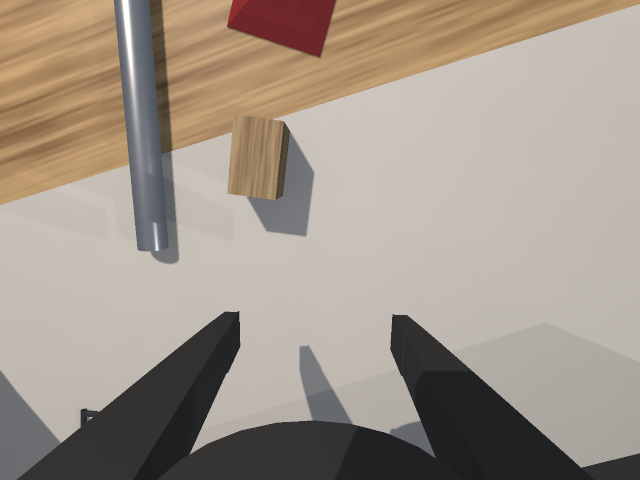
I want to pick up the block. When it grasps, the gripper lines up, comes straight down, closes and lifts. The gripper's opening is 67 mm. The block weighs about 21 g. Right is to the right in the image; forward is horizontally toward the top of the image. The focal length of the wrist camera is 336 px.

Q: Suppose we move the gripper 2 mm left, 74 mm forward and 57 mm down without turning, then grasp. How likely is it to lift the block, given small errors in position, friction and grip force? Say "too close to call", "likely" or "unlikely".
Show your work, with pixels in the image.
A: Open fingertips: [253, 162] and [372, 164]
Their height above the table: 14 mm
Way in: a finger hits the block at [243, 143].
Answer: unlikely
